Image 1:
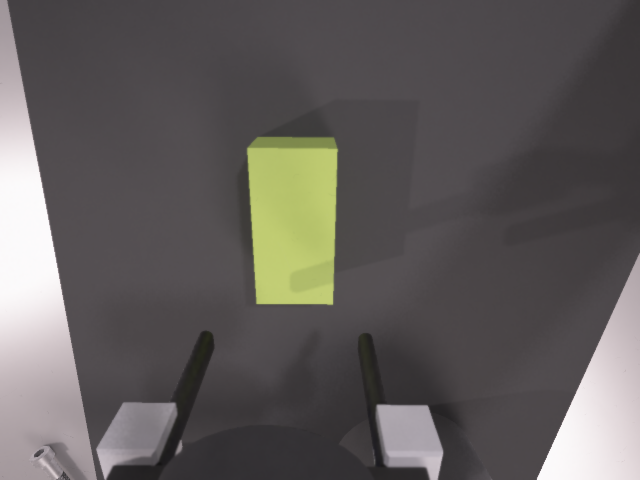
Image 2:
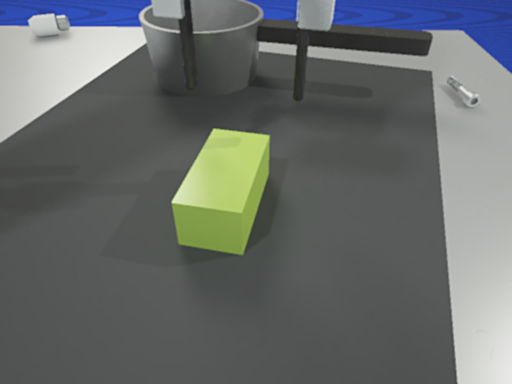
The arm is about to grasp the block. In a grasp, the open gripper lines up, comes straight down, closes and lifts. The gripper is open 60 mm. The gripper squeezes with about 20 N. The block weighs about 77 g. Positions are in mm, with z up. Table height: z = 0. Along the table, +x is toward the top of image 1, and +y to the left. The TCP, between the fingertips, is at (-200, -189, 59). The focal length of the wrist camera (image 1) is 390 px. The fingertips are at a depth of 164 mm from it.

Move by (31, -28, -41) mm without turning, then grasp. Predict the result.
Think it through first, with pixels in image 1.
Open fingertips: (286, 235) and (409, 237)
Their height above the table: 18 mm
Way in: a finger hits the block at (279, 236).
Answer: A finger hits the block on the way in.
